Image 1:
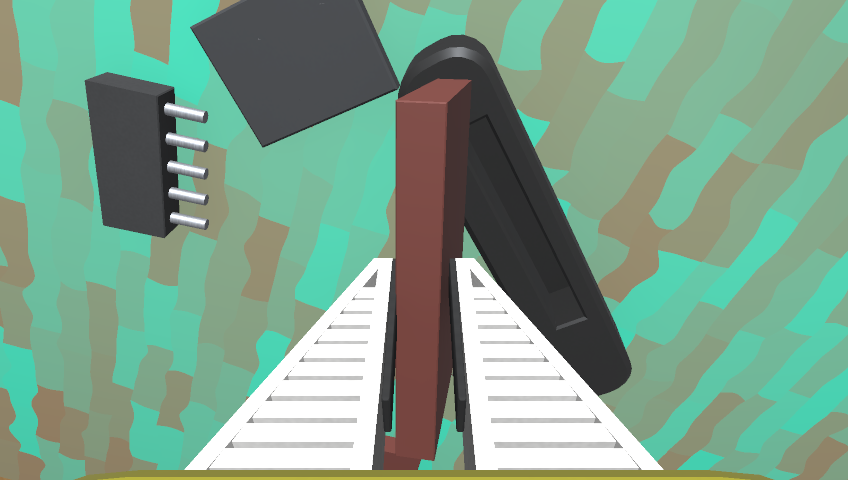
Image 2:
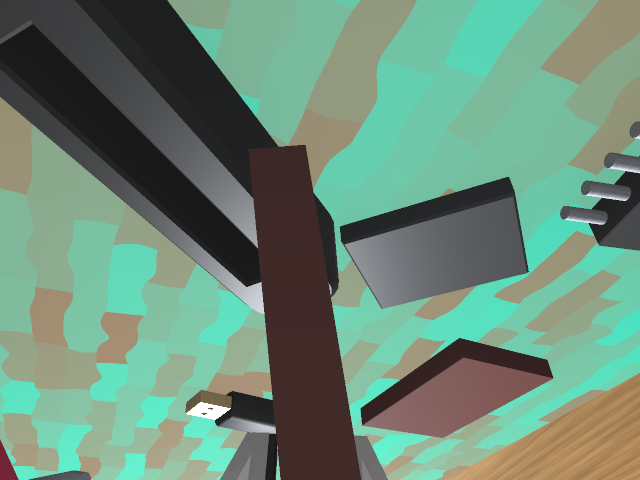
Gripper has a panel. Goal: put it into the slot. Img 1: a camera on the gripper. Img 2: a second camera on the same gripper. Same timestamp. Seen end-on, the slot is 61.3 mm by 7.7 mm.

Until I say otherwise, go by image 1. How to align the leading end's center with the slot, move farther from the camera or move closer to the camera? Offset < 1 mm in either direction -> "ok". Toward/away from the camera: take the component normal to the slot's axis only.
farther
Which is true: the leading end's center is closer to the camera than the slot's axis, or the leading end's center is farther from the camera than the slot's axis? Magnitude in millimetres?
closer, 10.7 mm
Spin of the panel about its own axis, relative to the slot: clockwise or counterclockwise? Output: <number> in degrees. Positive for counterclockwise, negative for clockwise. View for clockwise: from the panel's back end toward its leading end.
-29
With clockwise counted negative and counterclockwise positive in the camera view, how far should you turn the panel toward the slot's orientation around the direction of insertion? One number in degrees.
+29°
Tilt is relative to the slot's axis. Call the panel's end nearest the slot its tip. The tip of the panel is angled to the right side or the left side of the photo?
It is angled to the right side.
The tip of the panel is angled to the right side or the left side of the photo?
It is angled to the right side.
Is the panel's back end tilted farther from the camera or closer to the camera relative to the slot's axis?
closer
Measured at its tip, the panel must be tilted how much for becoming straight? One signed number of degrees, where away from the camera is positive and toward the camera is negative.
-9°
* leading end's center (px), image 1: (448, 221)
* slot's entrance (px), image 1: (525, 234)
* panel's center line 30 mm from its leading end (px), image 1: (427, 279)
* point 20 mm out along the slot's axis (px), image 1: (534, 280)
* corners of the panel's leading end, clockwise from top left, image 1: (437, 78), (471, 79), (458, 339), (429, 336)
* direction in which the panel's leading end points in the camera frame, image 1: [0.17, -0.36, 0.92]
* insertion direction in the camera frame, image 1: [0.07, -0.50, 0.86]
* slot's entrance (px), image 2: (166, 187)
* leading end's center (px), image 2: (280, 264)
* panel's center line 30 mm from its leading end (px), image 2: (302, 450)
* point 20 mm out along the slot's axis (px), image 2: (148, 287)
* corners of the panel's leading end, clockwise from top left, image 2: (248, 147), (305, 143), (298, 328), (266, 332)
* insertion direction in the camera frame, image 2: [-0.05, -0.77, 0.63]
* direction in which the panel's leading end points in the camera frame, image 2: [-0.14, -0.85, 0.50]
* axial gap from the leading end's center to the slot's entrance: 10.1 mm
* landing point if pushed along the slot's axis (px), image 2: (280, 219)
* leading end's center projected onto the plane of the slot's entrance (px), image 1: (449, 201)
